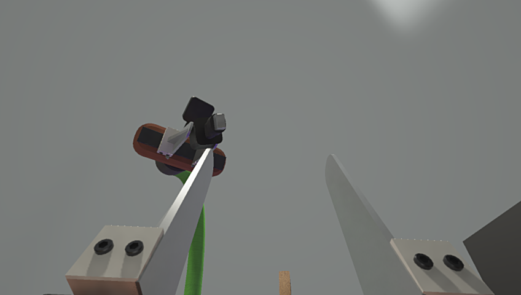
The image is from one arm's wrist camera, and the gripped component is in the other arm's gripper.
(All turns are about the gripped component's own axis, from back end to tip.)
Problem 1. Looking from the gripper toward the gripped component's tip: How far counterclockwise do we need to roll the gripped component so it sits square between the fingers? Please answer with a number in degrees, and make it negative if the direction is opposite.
25.9
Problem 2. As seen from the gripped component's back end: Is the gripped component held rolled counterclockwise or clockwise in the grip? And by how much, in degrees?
25.9 deg clockwise
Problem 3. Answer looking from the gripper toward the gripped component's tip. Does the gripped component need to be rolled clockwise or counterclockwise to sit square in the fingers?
Counterclockwise
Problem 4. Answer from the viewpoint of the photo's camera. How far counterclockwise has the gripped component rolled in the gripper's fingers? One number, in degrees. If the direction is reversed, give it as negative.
25.9
